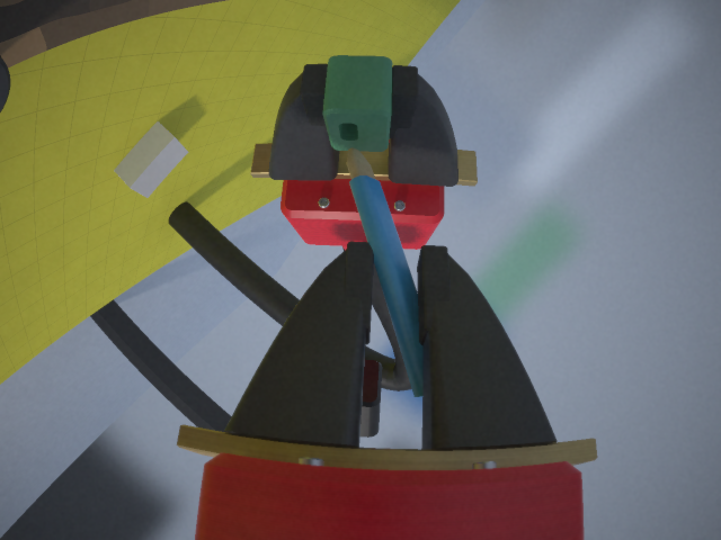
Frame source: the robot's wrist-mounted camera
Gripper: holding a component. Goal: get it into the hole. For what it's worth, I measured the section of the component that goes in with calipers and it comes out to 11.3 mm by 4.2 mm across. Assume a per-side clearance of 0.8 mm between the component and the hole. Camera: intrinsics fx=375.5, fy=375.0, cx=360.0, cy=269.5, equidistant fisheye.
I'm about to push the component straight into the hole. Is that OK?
Not yet. Tilt the component's tail end 19° left and 8° to the far side, pivoting on its tip. Roll it 30° clockwise, as seen from its tail end. Move the component 2 mm left and 11 mm to the near side. Then push it straight in.
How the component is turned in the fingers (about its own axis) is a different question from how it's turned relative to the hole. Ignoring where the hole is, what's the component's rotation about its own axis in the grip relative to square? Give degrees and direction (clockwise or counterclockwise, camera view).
31° counterclockwise
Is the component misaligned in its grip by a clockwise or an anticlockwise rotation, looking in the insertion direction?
Anticlockwise
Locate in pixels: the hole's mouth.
[348, 132]
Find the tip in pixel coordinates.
[354, 151]
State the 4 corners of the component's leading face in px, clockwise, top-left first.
[347, 150], [352, 147], [361, 151], [356, 154]
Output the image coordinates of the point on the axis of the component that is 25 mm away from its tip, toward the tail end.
[376, 217]
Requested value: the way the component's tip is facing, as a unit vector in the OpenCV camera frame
[-0.29, -0.94, 0.18]
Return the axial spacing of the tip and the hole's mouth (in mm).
2
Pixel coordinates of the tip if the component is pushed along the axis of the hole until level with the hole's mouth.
[354, 146]
